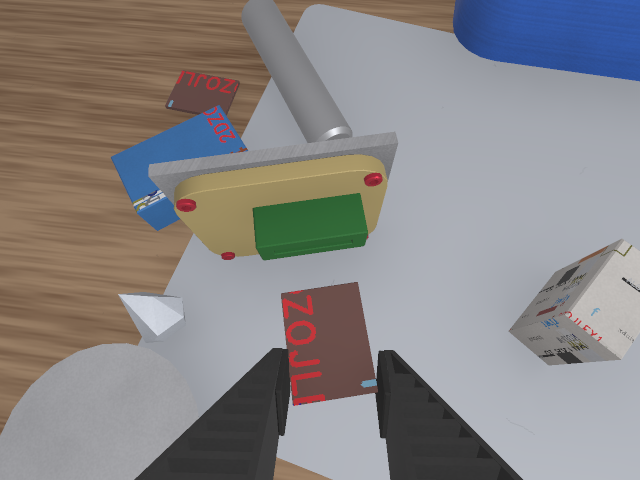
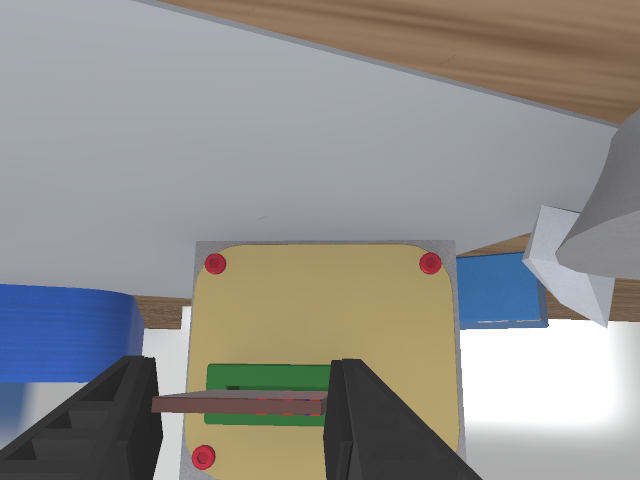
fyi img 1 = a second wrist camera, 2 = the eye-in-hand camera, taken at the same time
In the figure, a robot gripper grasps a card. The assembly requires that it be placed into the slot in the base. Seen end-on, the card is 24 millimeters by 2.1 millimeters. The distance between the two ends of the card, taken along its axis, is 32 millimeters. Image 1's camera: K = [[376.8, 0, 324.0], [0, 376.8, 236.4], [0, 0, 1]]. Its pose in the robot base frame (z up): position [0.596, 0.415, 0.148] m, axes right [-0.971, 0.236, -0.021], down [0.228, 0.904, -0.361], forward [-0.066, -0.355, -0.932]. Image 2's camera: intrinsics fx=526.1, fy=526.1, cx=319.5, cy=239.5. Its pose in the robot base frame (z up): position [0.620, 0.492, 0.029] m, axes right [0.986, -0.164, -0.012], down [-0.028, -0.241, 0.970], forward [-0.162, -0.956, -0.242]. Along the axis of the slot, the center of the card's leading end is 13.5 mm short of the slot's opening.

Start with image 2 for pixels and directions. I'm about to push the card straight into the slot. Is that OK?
Yes. It's lined up and straight, so slide it straight in.
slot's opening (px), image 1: (313, 247)
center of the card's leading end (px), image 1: (319, 288)
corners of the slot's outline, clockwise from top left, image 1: (273, 251), (352, 239), (351, 243), (275, 254)
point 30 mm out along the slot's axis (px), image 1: (326, 342)
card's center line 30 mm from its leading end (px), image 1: (334, 391)
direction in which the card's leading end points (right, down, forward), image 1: [-0.15, -0.92, 0.36]
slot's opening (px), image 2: (282, 394)
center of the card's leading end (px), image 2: (272, 395)
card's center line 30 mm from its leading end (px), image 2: (238, 405)
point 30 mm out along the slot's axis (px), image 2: (258, 402)
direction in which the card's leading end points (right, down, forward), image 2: [0.07, 0.24, 0.97]
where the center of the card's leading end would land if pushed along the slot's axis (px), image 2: (282, 393)
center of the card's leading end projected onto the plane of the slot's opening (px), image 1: (313, 247)
